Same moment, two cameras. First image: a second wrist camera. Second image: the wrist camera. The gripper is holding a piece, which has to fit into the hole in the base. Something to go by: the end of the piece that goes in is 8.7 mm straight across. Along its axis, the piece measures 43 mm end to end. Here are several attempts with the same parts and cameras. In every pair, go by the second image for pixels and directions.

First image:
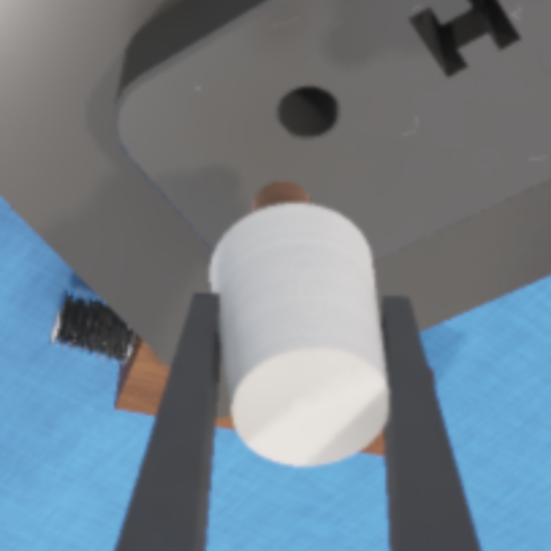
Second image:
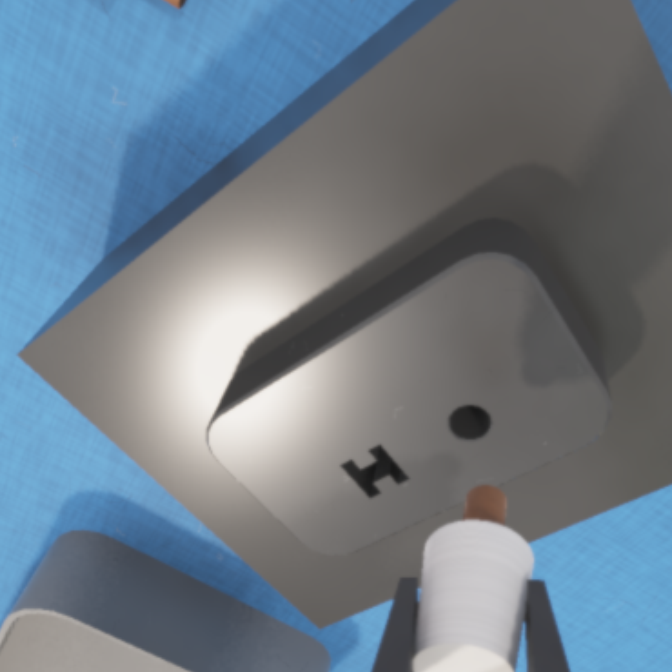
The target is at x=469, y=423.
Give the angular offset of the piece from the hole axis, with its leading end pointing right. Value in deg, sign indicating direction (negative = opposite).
4
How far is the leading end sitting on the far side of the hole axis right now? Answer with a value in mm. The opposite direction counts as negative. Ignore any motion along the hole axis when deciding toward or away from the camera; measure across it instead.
1.1
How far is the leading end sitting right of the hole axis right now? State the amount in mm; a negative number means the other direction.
4.6
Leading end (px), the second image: x=486, y=498
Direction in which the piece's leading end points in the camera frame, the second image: [0.17, -0.73, 0.66]

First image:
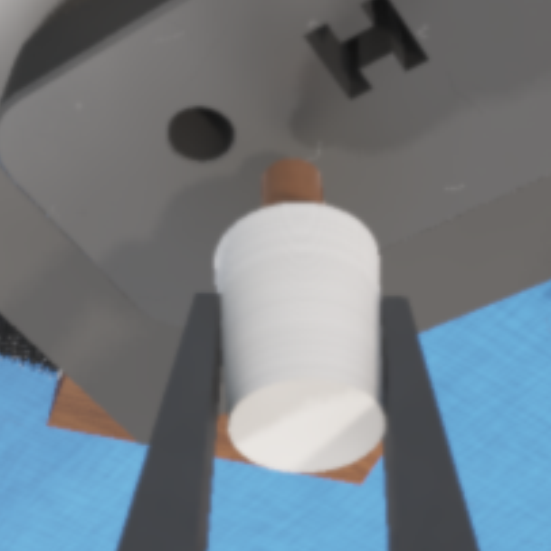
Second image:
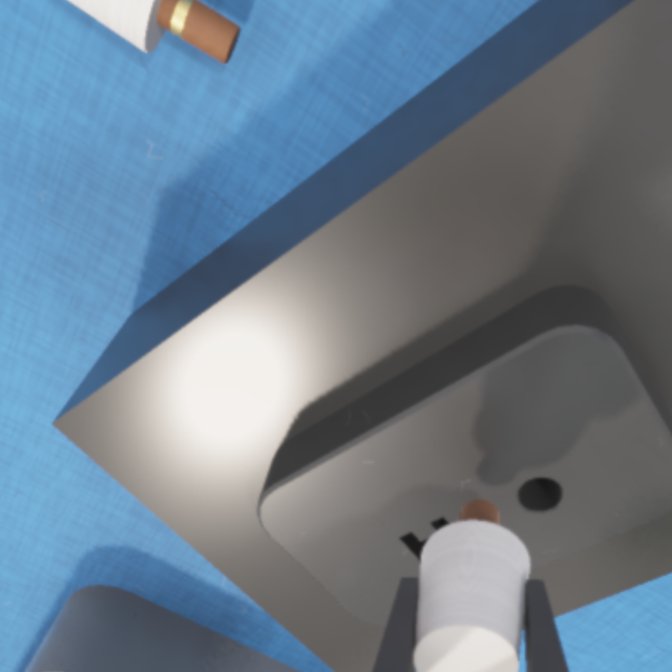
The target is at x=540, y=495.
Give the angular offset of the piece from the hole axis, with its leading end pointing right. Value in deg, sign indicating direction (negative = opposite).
3
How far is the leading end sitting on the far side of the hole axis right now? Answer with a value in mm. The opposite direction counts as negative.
-2.5
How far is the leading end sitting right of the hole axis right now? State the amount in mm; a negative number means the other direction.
-13.4
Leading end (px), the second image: x=479, y=514
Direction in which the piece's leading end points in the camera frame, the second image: [0.13, -0.61, 0.78]

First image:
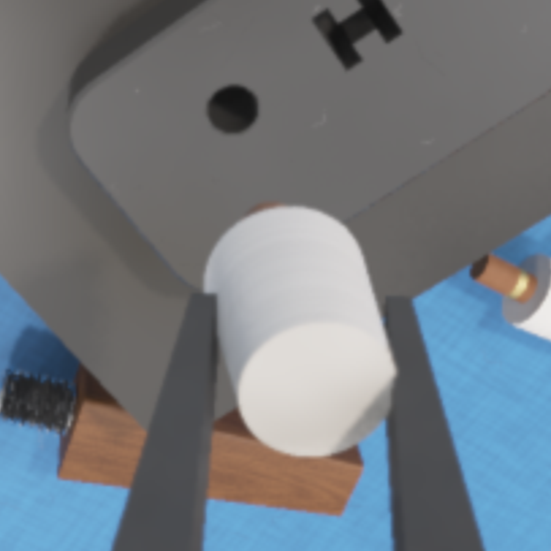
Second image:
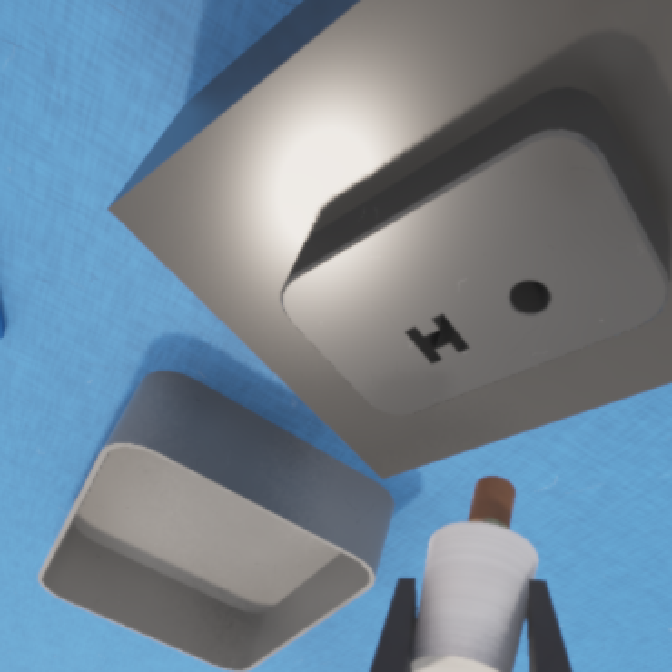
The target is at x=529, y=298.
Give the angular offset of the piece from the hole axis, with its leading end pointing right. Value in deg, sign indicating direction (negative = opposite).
1
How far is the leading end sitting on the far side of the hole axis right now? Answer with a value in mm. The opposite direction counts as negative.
4.3
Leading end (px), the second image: x=495, y=488
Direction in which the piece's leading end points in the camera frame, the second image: [0.22, -0.81, 0.54]

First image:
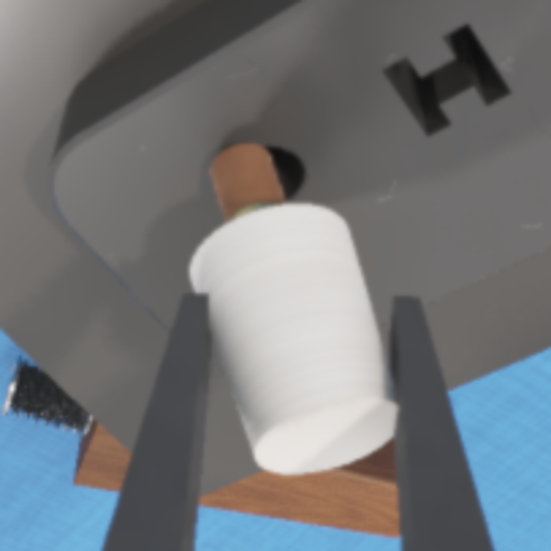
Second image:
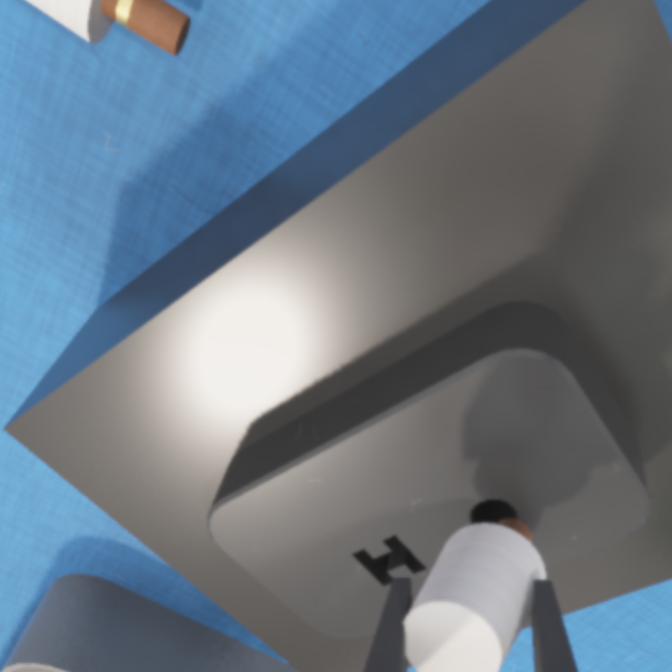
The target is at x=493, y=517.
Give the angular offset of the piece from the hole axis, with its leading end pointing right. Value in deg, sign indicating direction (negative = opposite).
14
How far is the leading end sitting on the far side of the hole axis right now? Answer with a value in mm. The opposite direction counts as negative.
3.7
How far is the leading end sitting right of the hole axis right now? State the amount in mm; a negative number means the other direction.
4.1
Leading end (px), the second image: x=512, y=535
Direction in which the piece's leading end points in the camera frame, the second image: [0.36, -0.44, 0.82]

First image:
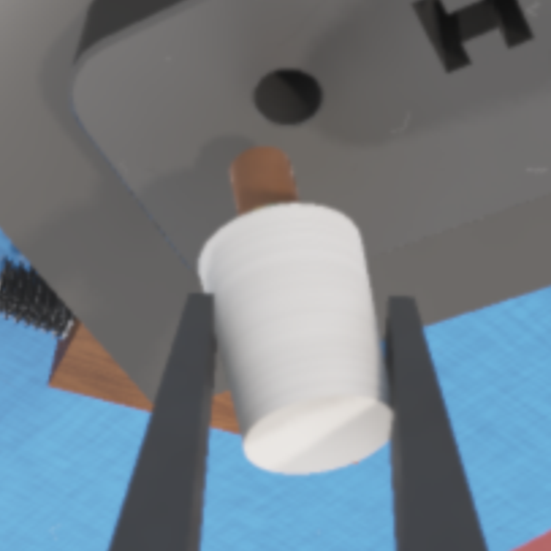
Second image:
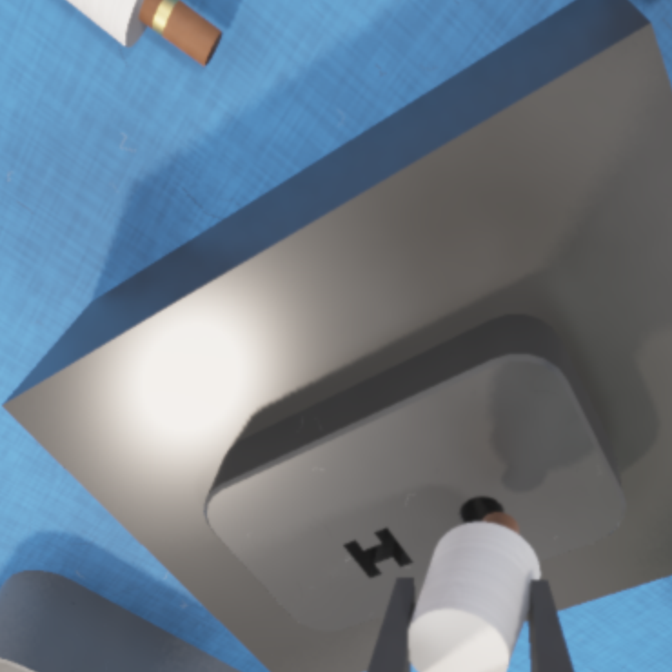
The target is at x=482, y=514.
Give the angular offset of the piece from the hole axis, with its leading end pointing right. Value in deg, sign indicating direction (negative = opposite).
11
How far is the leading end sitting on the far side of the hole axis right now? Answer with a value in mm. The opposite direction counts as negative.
-4.2
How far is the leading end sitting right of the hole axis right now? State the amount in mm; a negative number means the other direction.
3.9
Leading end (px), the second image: x=500, y=528
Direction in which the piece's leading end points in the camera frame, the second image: [0.28, -0.49, 0.83]

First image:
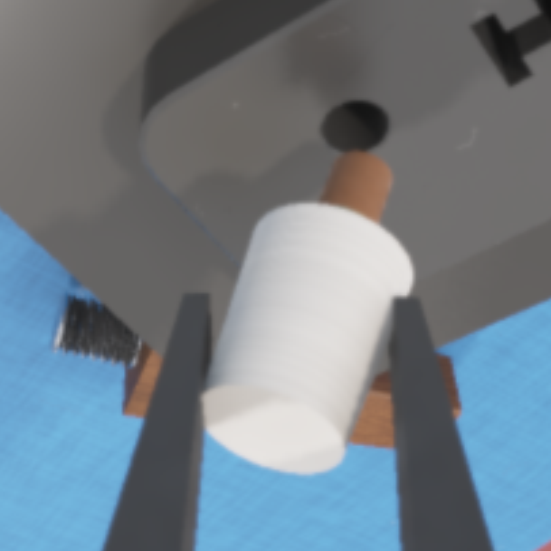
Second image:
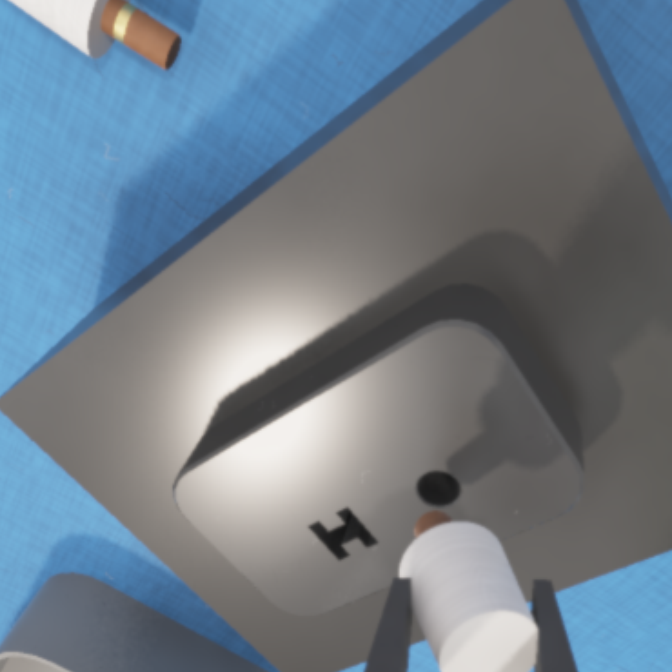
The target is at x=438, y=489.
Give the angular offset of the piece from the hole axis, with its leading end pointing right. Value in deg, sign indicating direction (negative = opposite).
-18
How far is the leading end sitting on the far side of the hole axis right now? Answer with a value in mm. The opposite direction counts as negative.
1.3
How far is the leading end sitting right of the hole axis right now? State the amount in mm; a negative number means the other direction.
0.4
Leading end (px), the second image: x=433, y=527
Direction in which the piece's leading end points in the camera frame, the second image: [-0.19, -0.51, 0.84]
